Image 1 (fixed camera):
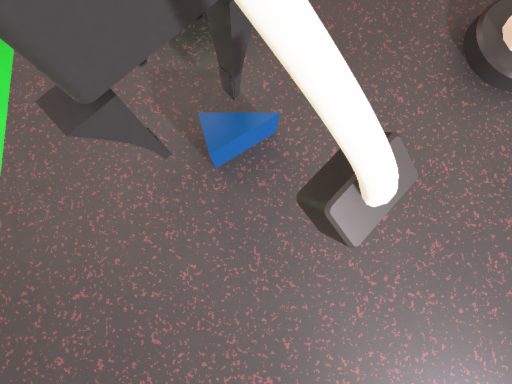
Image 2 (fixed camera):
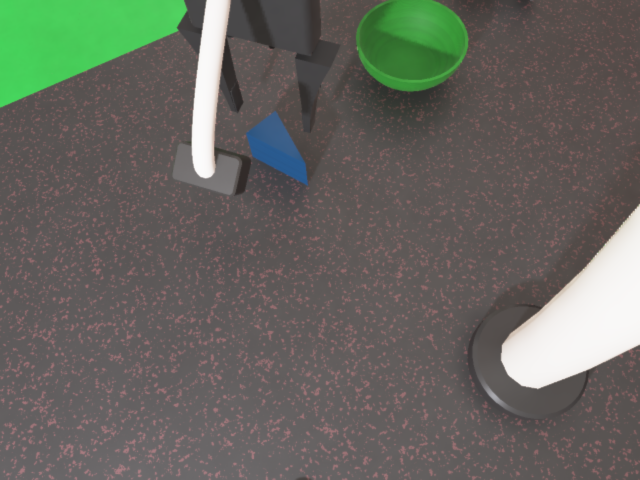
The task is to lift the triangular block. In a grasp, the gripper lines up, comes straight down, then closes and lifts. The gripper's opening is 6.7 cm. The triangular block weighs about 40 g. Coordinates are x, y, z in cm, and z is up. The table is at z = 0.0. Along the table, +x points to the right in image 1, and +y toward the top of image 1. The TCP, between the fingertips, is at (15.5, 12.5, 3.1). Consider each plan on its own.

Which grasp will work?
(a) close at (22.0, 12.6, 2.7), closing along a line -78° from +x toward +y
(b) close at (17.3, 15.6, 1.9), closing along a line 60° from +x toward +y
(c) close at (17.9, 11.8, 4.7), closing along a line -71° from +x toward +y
(a)
